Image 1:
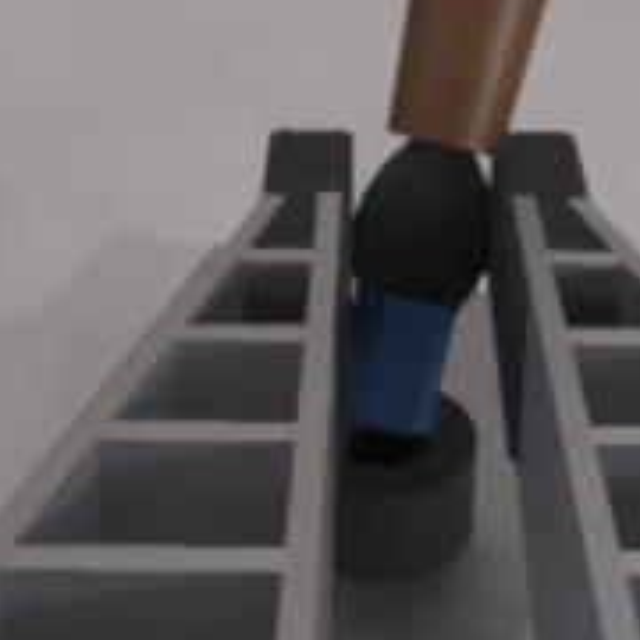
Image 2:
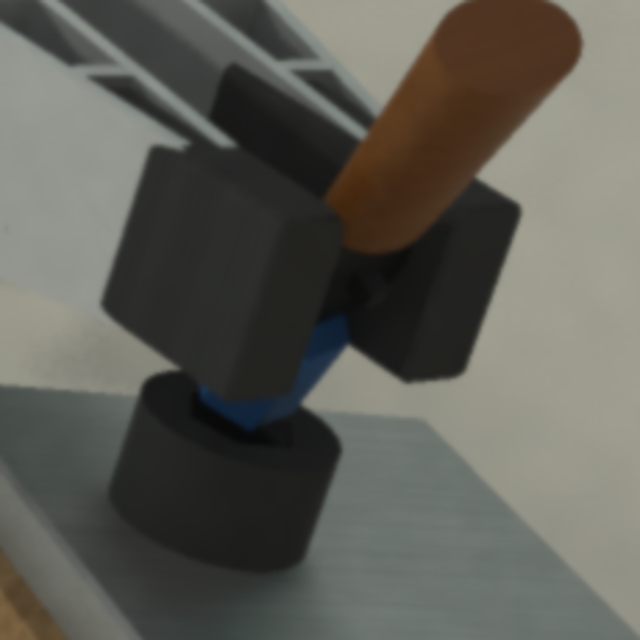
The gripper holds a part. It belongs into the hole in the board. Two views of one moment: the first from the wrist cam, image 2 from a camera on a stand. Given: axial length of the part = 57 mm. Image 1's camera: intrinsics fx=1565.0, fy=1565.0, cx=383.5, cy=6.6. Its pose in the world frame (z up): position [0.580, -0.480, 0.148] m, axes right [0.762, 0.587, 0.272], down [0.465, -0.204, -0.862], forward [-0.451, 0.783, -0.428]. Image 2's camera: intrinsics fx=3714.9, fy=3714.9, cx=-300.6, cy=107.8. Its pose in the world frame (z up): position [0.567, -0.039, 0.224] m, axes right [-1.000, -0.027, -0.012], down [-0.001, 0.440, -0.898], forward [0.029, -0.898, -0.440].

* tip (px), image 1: (379, 420)
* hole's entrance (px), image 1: (383, 434)
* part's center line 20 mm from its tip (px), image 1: (421, 237)
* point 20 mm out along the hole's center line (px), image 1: (385, 275)
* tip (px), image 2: (242, 384)
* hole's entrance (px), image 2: (241, 419)
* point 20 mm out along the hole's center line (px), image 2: (302, 238)
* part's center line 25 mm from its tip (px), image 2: (351, 244)
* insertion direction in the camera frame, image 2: [-0.25, 0.90, 0.35]
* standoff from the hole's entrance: 3 mm
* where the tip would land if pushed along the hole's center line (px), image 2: (233, 411)
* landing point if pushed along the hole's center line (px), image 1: (378, 444)
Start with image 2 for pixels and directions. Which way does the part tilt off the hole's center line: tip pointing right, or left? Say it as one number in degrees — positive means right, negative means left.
-13
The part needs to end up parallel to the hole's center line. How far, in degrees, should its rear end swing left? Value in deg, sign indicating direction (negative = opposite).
+13
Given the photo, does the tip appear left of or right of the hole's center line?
left
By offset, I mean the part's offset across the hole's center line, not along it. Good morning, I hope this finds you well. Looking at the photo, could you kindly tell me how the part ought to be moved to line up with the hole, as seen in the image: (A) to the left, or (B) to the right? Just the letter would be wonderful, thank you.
B
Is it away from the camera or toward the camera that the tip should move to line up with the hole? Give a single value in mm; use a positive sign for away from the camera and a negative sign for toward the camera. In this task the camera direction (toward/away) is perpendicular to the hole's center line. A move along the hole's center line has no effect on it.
-1
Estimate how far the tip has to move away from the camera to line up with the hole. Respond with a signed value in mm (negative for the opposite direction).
-1
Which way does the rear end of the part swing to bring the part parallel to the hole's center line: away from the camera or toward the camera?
away
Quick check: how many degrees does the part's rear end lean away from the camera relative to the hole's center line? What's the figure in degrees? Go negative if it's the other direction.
-28
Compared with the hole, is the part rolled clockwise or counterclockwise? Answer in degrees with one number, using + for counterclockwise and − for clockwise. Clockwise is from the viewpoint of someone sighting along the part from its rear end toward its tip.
+22
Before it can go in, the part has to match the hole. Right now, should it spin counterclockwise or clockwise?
clockwise
